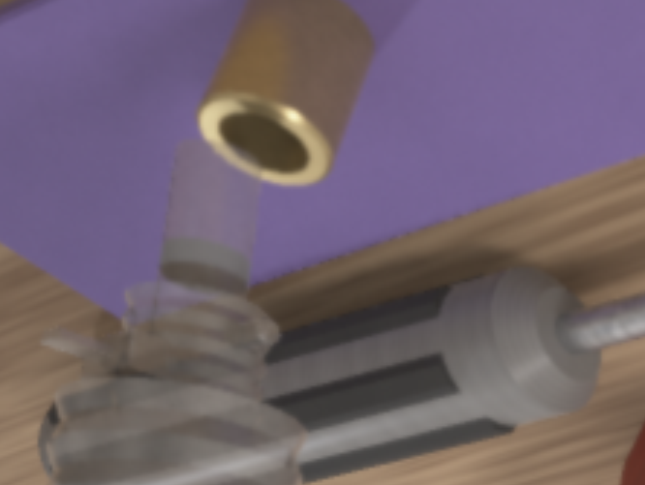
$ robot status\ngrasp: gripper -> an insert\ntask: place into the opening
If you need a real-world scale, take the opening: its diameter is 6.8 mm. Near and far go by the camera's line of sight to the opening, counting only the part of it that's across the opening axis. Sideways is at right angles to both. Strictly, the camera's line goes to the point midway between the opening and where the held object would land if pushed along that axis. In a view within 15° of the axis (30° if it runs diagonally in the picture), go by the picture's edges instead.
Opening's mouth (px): (264, 143)
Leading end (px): (219, 158)
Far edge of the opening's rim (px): (254, 166)
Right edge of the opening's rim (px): (308, 164)
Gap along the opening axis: 0.004 m
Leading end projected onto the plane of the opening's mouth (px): (232, 128)
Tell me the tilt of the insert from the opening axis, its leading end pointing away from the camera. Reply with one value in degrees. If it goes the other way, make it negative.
-10
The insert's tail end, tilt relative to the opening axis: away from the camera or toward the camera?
Away
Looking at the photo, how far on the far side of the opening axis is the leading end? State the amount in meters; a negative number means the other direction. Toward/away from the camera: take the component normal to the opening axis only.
0.000
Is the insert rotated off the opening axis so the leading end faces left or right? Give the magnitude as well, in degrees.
Left, 11°
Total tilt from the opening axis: 15°
